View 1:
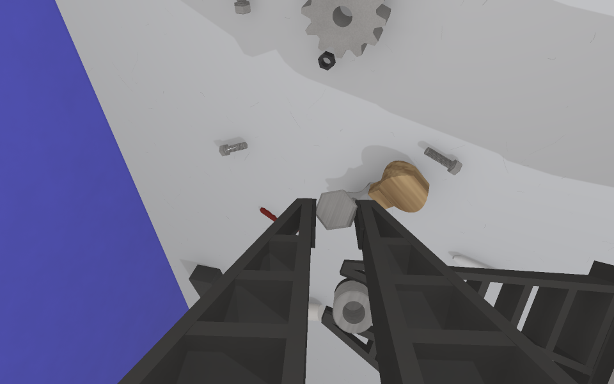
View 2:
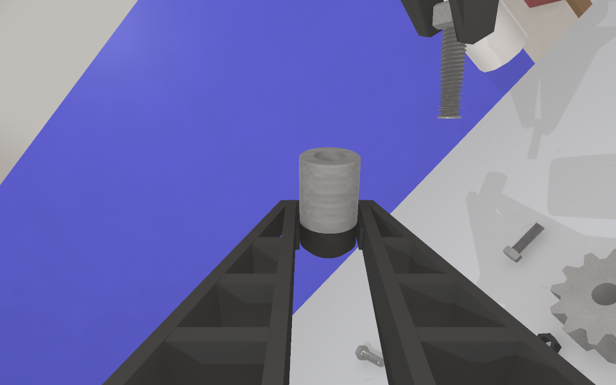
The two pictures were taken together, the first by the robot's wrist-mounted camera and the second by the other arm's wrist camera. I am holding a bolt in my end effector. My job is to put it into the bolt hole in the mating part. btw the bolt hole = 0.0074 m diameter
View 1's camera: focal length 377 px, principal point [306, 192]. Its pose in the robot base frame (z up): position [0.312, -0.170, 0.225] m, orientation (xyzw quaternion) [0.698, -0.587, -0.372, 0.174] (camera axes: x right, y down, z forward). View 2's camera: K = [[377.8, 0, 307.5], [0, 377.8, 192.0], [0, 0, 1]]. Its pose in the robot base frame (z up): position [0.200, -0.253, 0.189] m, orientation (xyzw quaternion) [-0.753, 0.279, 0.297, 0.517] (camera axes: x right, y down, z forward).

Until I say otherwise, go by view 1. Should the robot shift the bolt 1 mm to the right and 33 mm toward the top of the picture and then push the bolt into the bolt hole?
Not yet. That move goes the wrong way. Tilt the bolt's tail end 10 degrees to the right and 3 degrees toward the bottom of the picture, pivoting on its tip. Move the bolt 1 mm to the right and 33 mm toward the bottom of the picture. Then slide it straight in.
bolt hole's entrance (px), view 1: [353, 312]
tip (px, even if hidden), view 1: [351, 212]
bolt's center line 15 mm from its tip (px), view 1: [342, 210]
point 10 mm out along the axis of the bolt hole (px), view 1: [354, 322]
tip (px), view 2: [449, 118]
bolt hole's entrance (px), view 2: [329, 155]
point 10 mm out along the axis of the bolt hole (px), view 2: [330, 111]
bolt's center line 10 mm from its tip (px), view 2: [451, 76]
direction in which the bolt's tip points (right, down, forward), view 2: [0.02, 0.98, 0.22]
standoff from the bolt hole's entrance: 6 mm
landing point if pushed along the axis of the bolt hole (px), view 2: [445, 140]
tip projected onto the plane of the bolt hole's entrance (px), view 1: [351, 211]

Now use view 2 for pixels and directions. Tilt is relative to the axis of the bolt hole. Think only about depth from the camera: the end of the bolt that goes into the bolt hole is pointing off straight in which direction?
Toward the camera

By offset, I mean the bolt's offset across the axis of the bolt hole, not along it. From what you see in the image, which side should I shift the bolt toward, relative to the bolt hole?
The left

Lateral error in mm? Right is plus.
27 mm
